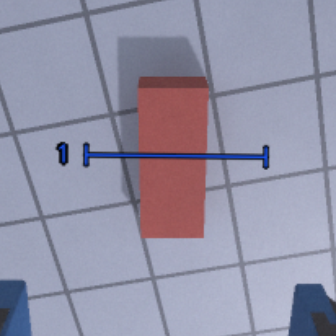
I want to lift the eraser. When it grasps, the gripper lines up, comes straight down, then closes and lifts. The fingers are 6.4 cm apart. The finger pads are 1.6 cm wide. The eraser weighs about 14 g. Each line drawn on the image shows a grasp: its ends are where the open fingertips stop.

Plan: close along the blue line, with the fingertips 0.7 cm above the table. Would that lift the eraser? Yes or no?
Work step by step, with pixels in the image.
Open fingertips: (86, 154) and (265, 157)
Way in: clear.
The fingers overlap it by 0.6 cm from their tips.
Width at the pads: 2.2 cm
Once gripped, the pads press on it head-on.
Weight: about 14 g
Center of mass: (172, 159), 0.2 cm horizontally from the middle of where it's gripped
The pads can hold that.
Answer: Yes
